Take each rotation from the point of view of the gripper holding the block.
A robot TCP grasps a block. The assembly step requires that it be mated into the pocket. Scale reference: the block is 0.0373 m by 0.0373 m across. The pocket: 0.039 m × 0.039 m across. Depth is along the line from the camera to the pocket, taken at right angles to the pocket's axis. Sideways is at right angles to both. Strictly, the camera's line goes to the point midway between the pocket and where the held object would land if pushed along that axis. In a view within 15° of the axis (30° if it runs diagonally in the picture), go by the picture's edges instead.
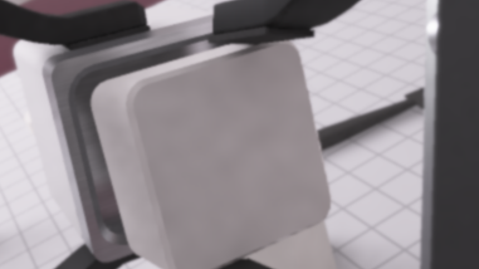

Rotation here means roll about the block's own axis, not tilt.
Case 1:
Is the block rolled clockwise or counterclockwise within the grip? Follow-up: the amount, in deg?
Counterclockwise, 16 deg
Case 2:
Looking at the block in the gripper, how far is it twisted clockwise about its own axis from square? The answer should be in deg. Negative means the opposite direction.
-16
